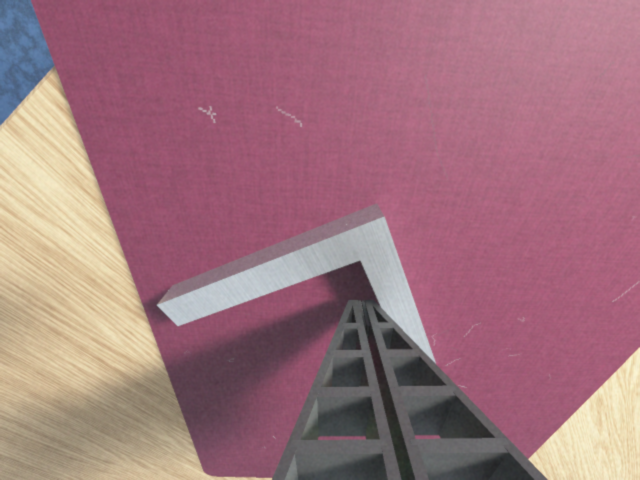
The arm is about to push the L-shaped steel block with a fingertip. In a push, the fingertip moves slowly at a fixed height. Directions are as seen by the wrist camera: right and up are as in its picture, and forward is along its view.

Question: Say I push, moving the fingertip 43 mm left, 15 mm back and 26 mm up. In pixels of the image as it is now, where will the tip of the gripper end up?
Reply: (272, 258)

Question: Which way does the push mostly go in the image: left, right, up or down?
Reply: left

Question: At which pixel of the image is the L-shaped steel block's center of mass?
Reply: (340, 296)

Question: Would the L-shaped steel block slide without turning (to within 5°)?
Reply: Yes.
